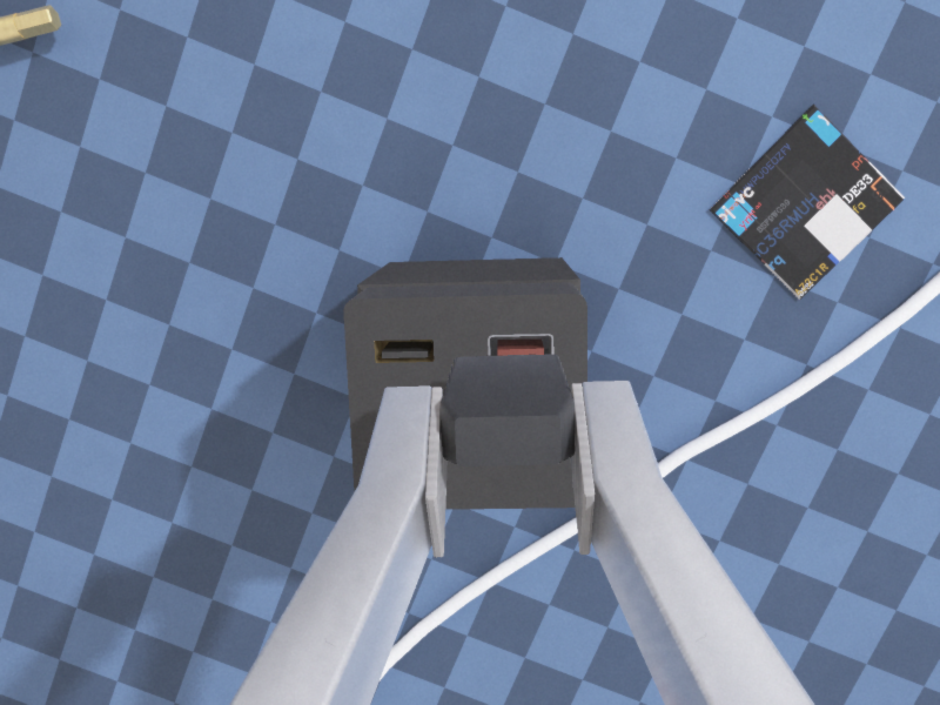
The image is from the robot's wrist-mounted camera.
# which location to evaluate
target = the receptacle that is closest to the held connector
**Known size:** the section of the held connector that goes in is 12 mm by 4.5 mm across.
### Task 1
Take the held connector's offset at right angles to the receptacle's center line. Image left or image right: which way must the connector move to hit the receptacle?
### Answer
Image right

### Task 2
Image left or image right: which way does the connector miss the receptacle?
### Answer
Image left

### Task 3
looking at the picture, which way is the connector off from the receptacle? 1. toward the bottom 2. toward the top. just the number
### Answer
1

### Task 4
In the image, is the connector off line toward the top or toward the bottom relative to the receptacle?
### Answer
Toward the bottom

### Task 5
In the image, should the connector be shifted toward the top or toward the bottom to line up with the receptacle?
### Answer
Toward the top
